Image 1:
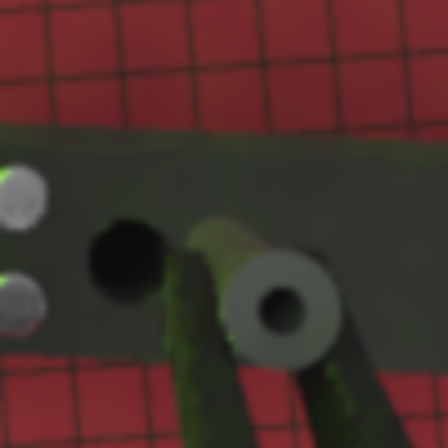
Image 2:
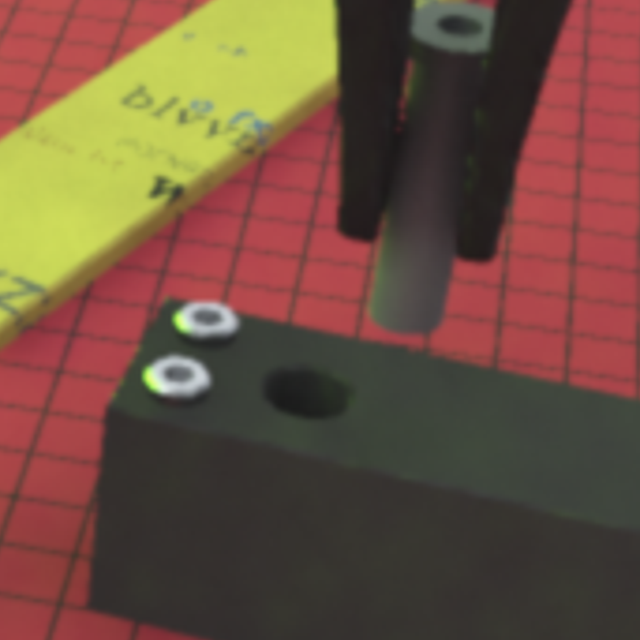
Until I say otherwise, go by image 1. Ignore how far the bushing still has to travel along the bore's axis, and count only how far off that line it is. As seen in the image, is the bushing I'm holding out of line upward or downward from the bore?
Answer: upward
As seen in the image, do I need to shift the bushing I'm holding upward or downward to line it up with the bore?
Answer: downward
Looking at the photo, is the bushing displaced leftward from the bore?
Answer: No
